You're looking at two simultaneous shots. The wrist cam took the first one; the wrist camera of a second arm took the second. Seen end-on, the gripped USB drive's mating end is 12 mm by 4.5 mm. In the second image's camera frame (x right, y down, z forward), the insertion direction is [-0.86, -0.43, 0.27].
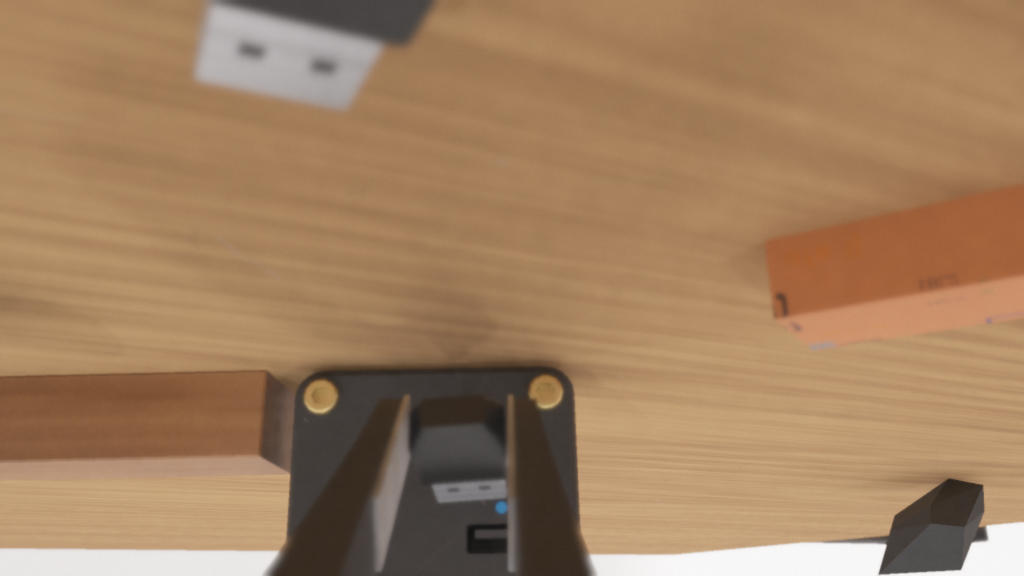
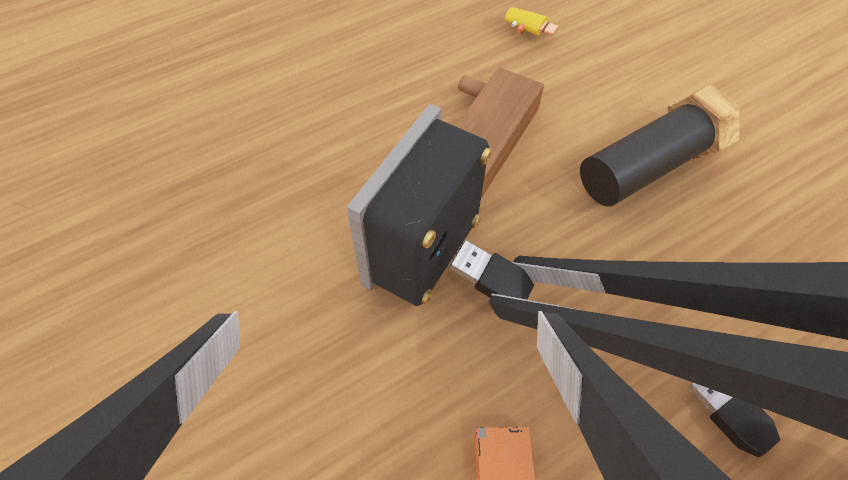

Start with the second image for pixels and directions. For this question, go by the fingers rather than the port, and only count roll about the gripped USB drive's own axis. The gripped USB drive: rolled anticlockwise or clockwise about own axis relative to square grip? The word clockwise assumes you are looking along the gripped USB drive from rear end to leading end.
anticlockwise
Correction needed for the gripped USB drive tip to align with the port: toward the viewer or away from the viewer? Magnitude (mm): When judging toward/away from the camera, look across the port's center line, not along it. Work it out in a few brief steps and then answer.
Leading end at (456, 253), port at (438, 245)
Gap along the axis ≈ 5.7 mm
Pushed straight in, it lands at (443, 247)
Its miss has a component of 5.9 px away from the viewer
Scale that way ≈ 0.61 px/mm
Offset = 5.9 / 0.61 = 9.7 mm
Answer: toward, 9.7 mm
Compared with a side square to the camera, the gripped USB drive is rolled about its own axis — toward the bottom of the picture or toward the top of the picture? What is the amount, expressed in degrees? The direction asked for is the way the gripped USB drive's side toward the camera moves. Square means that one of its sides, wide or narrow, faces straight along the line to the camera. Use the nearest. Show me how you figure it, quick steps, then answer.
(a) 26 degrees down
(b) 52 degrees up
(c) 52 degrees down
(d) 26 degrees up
Across its leading end, its midline runs from (449, 266) to (463, 241)
Square to the camera, that would run from (448, 267) to (465, 240)
So it's rolled about 26° toward the top of the picture
Answer: d
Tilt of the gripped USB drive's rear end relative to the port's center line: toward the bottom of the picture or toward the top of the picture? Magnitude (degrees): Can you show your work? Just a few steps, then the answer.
Leading end at (456, 253)
30 mm back along its center line: (525, 294)
If it were straight, that would be at (528, 289)
The difference has a component of 6.1 px toward the bottom of the picture
At about 2.68 px/mm, that's 6.1 / 2.68 = 2.3 mm
Its rear end leans asin(2.3 / 30) = 4° that way, so its leading end points toward the top of the picture
Answer: down, 4 degrees
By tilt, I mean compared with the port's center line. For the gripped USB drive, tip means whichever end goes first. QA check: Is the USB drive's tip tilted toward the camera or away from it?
The tip is tilted 13° toward the camera.
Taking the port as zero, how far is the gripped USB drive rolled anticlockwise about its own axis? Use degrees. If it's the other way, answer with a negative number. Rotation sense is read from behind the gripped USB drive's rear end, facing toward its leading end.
2
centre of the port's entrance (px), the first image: (502, 538)
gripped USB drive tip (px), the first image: (471, 488)
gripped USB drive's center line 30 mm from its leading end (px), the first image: (453, 414)
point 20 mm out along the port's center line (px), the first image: (499, 529)
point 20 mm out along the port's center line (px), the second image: (486, 270)
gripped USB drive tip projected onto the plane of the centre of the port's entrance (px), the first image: (473, 492)
